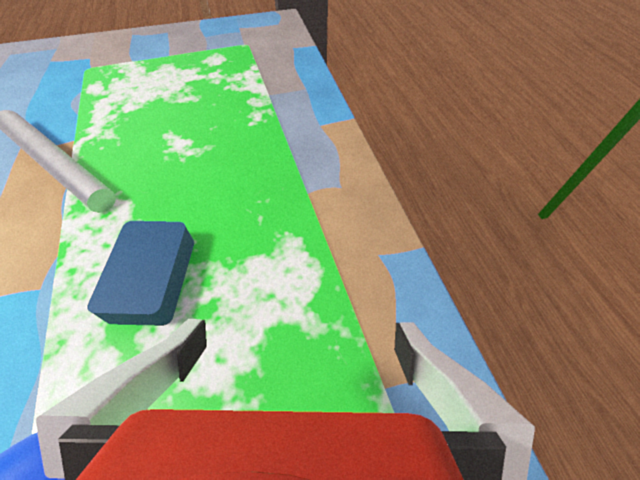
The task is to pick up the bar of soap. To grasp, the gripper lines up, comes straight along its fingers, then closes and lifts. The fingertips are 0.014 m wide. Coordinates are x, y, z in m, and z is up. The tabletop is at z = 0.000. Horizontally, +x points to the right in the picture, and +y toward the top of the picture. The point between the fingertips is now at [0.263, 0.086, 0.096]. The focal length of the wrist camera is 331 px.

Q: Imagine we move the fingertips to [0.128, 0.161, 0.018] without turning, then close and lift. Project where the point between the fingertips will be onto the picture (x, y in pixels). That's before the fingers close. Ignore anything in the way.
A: [140, 273]

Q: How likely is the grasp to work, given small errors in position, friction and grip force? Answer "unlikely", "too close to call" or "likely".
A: likely

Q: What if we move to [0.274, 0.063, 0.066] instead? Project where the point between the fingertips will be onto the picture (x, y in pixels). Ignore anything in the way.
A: [321, 397]

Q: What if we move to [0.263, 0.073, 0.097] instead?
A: [299, 362]

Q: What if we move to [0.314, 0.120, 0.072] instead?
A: [388, 291]

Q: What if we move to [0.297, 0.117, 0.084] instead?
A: [363, 287]
